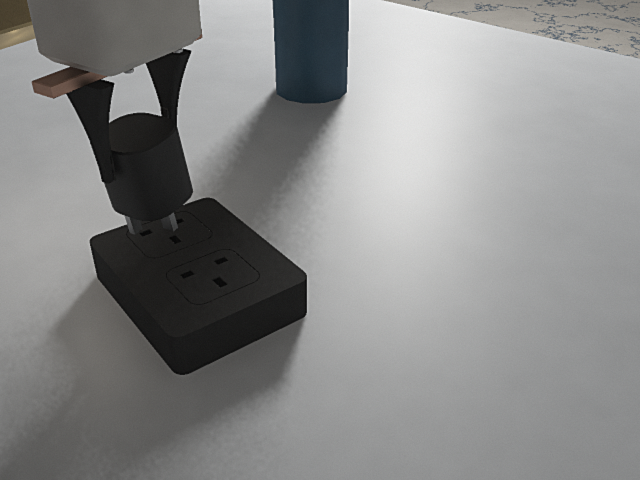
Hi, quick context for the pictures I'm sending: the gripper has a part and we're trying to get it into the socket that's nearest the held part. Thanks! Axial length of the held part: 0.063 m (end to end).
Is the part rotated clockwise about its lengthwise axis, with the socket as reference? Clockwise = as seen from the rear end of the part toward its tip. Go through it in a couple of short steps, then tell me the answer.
Across its tip, its midline runs from (144, 238) to (176, 212)
Matched to the socket, that would run from (139, 235) to (182, 215)
So it's rolled about 21° counterclockwise
Final answer: No
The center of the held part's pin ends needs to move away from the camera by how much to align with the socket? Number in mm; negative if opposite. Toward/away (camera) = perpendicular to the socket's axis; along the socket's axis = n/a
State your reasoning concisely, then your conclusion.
Tip at (161, 225), socket at (169, 233)
Gap along the axis ≈ 12.7 mm
Pushed straight in, it lands at (163, 243)
Its miss has a component of 8.6 px towards the camera
Scale that way ≈ 0.91 px/mm
Offset = 8.6 / 0.91 = 9.5 mm
Final answer: +9.5
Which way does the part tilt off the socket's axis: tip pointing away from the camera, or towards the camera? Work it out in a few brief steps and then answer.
If it were straight, the part would be seen about 58° from end-on
It's seen about 56° from end-on
Its rear end leans 58 - 56 = 2° towards the camera, so its tip points away from the camera
Final answer: Away
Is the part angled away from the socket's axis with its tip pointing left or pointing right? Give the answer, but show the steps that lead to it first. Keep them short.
Tip at (161, 225)
50 mm back along its center line: (139, 151)
If it were straight, that would be at (150, 148)
The difference has a component of 11.1 px left
At about 1.89 px/mm, that's 11.1 / 1.89 = 5.9 mm
Its rear end leans asin(5.9 / 50) = 7° that way, so its tip points right
Final answer: Right
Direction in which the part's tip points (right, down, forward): [0.10, 0.78, 0.62]
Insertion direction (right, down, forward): [-0.01, 0.83, 0.56]
